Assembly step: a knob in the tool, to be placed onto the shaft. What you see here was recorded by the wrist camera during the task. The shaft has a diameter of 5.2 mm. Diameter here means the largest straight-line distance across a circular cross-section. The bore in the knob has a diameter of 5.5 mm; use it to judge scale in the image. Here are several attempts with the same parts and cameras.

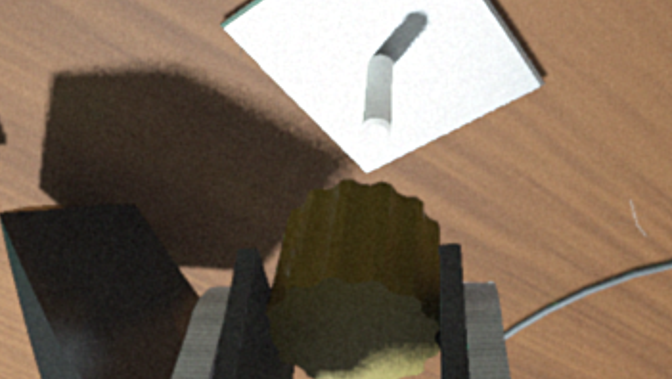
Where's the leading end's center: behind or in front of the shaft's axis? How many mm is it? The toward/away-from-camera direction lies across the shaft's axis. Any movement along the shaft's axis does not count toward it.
In front, 9.1 mm
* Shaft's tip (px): (376, 133)

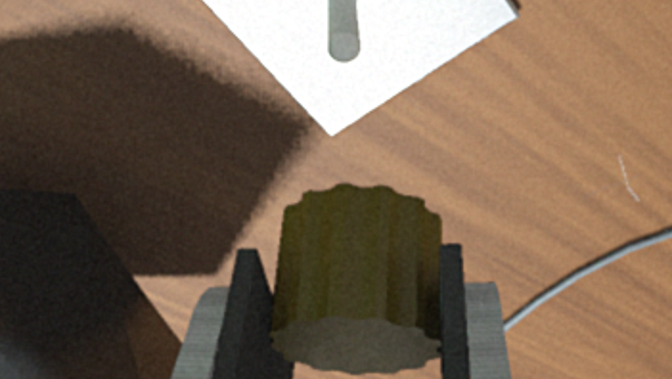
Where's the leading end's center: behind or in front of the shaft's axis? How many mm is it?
Behind, 8.9 mm
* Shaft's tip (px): (344, 50)

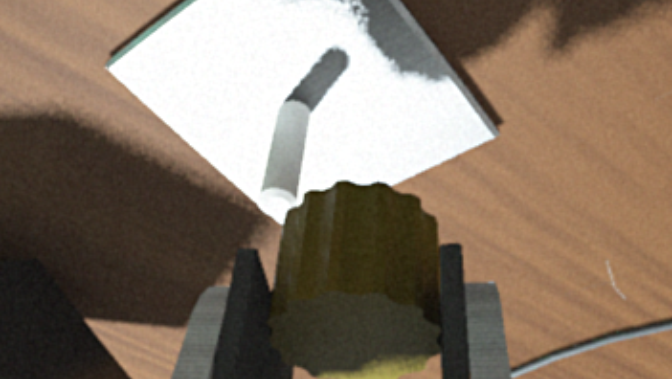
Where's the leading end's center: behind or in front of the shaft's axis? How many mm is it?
In front, 3.5 mm
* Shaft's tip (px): (276, 207)

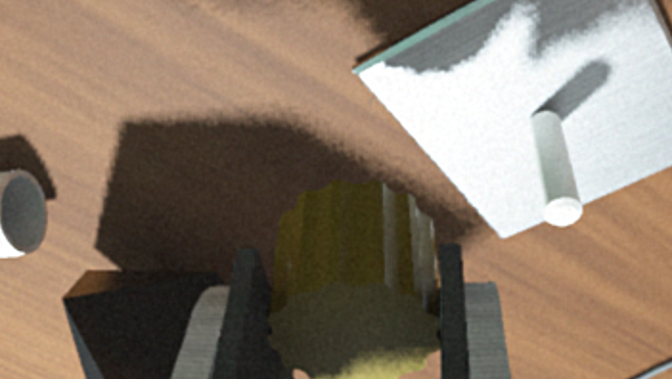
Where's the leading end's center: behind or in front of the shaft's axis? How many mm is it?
In front, 6.4 mm
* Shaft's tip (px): (564, 216)

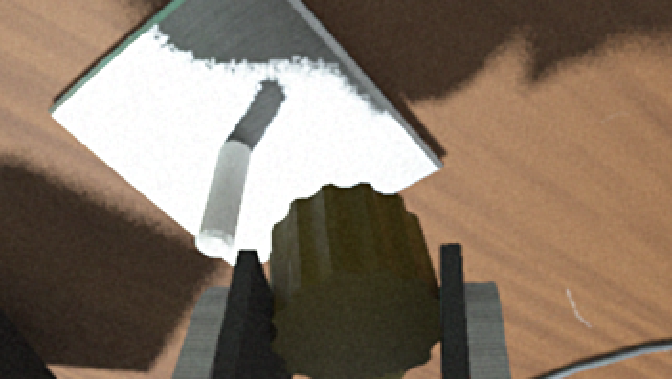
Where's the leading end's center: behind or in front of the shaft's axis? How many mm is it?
In front, 5.7 mm
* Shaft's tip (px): (214, 247)

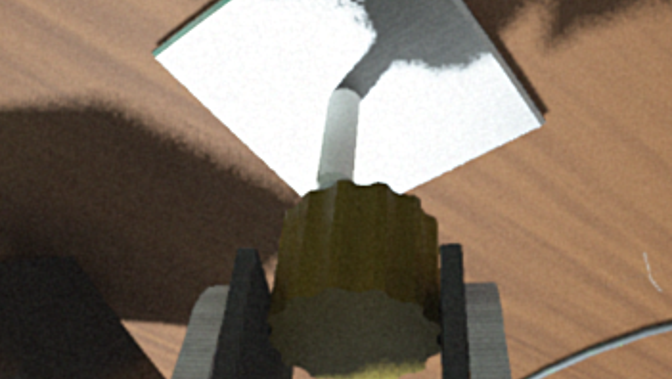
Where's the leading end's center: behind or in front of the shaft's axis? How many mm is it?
In front, 0.6 mm
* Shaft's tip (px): (333, 190)

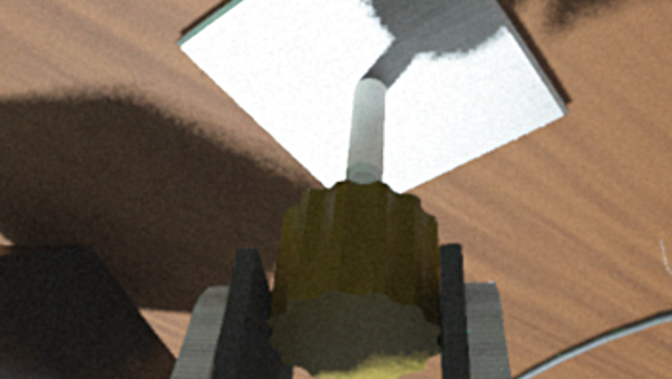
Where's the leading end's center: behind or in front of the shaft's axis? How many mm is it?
0.0 mm
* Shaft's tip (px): (363, 181)

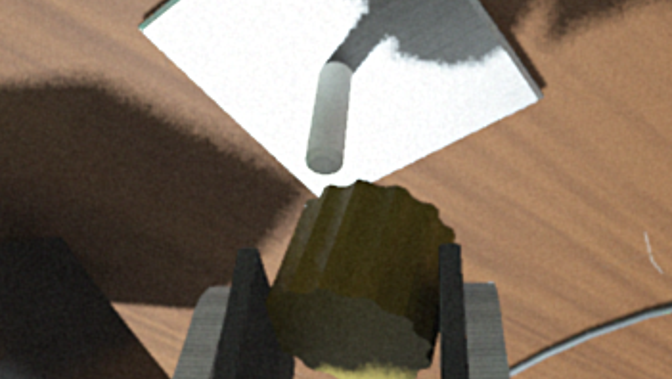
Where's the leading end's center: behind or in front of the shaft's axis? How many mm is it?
Behind, 2.9 mm
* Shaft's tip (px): (323, 165)
